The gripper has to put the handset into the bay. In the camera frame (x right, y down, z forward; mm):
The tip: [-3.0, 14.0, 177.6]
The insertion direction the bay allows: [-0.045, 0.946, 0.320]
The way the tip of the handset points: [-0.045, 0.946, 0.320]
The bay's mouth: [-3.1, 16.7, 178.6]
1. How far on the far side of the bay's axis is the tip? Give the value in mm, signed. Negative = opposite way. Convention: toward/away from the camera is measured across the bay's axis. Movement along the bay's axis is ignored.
0
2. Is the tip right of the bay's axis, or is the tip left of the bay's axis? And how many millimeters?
0 mm
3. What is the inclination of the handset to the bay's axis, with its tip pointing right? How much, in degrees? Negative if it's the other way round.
0
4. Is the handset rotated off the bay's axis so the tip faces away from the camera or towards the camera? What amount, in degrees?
0 degrees
